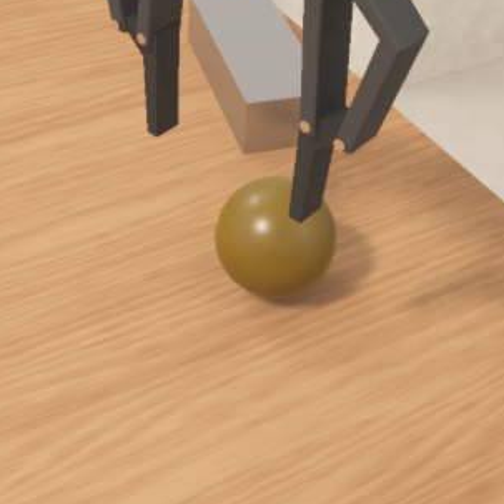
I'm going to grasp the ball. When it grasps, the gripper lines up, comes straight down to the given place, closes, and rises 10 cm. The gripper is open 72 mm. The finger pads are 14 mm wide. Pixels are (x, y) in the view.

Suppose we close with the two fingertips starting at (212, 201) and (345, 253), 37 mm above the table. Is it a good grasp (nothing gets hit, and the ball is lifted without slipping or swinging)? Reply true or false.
true
